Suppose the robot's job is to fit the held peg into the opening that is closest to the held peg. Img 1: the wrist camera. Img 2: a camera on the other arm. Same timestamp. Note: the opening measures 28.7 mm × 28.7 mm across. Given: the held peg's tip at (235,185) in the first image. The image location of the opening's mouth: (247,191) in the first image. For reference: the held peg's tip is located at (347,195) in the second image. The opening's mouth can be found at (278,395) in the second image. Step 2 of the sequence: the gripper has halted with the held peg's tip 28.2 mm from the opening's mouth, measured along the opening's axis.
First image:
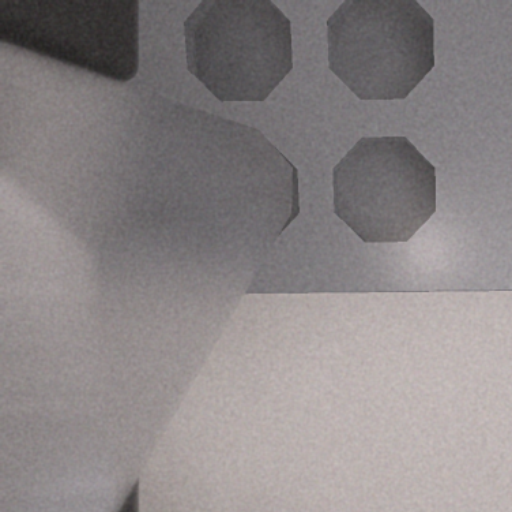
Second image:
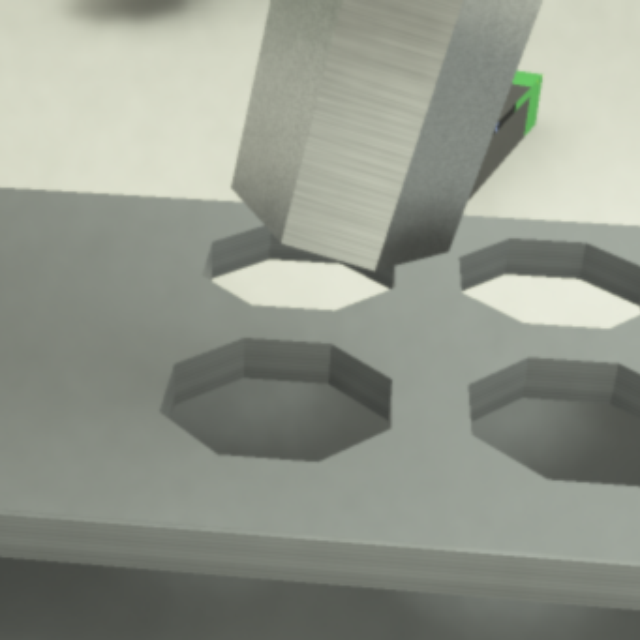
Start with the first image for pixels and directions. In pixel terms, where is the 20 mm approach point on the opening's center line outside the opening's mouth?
(218,182)

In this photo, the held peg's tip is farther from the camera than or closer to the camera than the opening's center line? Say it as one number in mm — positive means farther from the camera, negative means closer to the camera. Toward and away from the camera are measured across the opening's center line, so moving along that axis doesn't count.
-7.3

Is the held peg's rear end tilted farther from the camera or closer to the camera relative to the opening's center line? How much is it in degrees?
Closer, 14 degrees

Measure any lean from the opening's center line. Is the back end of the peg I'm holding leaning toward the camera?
Yes.

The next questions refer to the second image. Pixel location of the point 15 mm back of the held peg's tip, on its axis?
(381,76)

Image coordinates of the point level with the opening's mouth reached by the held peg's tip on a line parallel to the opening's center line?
(333,406)

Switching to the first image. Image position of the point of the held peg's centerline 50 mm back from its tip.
(179,205)

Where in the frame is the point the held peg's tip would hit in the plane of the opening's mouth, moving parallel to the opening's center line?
(272,198)

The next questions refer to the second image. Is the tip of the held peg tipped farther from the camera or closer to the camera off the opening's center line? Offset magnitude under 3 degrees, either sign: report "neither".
Farther

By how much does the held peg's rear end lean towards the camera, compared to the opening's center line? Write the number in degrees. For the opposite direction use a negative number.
11
